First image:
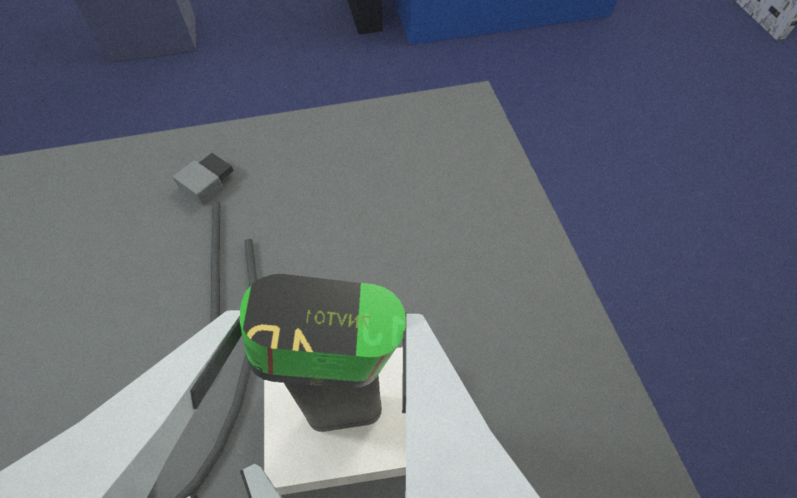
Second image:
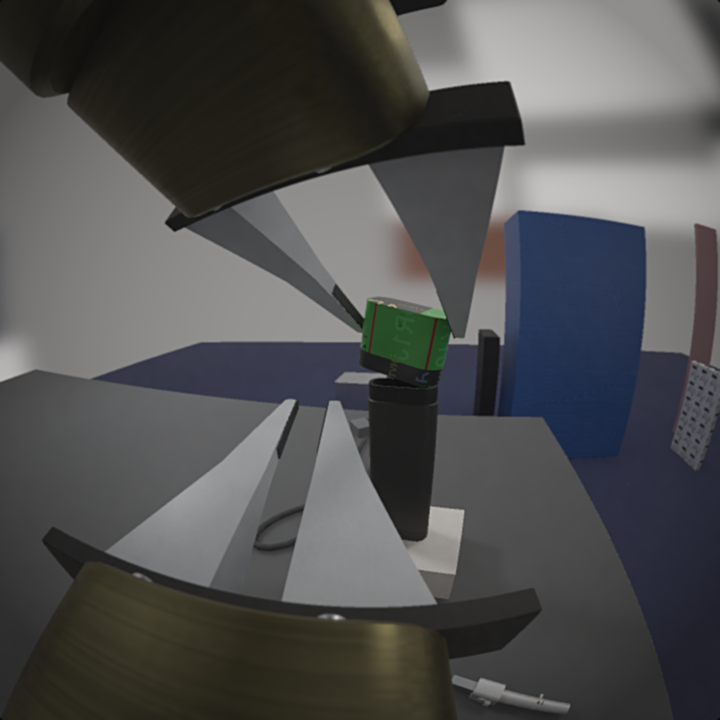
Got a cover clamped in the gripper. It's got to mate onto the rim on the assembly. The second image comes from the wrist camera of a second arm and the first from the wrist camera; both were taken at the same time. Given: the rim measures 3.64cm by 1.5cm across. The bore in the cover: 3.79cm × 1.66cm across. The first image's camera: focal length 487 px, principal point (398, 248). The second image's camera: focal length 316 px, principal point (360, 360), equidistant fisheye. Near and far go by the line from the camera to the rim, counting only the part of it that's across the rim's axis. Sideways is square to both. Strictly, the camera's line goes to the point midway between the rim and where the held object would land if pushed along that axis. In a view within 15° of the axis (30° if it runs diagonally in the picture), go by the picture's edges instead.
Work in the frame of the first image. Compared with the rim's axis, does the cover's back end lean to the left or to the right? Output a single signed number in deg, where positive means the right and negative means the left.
9.9

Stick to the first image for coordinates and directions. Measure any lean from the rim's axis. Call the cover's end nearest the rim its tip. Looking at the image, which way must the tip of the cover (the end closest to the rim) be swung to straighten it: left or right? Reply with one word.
right

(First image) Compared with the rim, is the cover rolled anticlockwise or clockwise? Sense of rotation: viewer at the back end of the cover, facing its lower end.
Clockwise

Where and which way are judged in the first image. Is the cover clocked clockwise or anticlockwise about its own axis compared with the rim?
Clockwise

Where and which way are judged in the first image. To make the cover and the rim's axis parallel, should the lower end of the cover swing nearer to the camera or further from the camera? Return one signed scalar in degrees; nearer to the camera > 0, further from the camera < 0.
7.0

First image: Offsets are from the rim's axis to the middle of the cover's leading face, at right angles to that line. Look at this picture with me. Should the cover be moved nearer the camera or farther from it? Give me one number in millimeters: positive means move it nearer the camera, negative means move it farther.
-10.1 mm

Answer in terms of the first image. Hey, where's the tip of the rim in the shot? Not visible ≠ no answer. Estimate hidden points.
(318, 333)

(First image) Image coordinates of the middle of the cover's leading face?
(316, 352)

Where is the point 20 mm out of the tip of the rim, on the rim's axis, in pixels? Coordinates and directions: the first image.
(309, 307)

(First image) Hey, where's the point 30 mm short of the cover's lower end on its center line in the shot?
(325, 316)

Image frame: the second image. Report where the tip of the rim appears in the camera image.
(402, 382)

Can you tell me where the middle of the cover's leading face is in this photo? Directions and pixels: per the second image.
(398, 370)

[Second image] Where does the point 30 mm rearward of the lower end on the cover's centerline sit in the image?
(409, 309)

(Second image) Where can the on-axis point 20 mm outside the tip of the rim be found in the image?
(402, 344)

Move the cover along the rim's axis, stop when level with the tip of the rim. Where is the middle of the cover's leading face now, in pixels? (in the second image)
(398, 389)

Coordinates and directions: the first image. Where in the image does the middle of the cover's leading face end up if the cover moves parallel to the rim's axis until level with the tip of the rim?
(320, 363)

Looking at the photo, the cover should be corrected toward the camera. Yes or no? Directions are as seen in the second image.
No
